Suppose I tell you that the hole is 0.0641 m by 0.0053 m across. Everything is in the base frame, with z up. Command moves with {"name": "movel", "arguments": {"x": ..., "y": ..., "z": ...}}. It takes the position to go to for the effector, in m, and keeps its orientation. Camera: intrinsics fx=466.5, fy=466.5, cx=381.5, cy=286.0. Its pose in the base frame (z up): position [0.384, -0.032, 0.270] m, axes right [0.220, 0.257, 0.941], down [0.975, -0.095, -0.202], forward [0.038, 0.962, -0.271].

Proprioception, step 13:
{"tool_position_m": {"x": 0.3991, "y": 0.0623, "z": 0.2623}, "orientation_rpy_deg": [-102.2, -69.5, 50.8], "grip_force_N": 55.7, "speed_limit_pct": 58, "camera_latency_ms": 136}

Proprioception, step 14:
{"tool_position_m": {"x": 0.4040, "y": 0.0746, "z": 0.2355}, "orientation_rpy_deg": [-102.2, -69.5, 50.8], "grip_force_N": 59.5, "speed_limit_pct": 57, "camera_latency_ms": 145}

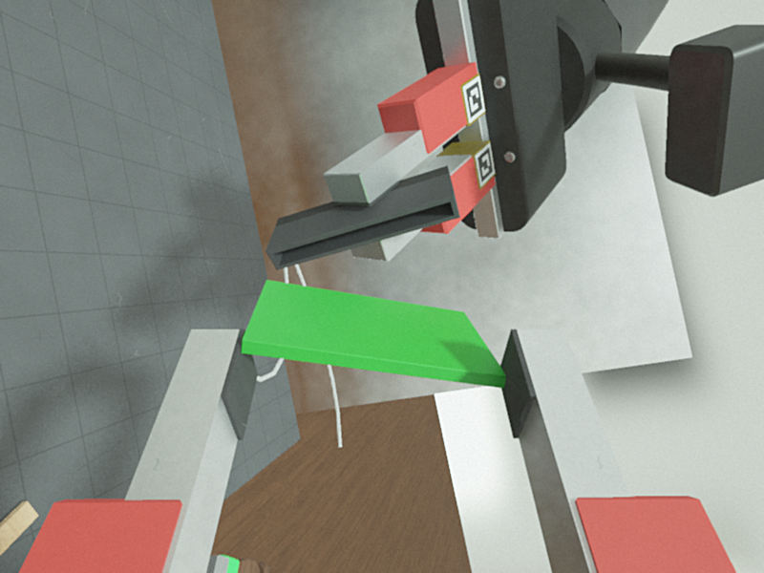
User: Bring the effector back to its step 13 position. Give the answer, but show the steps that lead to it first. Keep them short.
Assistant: Now at {"x": 0.4040, "y": 0.0746, "z": 0.2355}
Move by {"x": -0.0049, "y": -0.0123, "z": 0.0268}
x: 0.4040 - 0.0049 = 0.3991
y: 0.0746 - 0.0123 = 0.0623
z: 0.2355 + 0.0268 = 0.2623
Answer: {"name": "movel", "arguments": {"x": 0.3991, "y": 0.0623, "z": 0.2623}}
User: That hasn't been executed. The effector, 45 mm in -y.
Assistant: {"name": "movel", "arguments": {"x": 0.4040, "y": 0.0296, "z": 0.2355}}
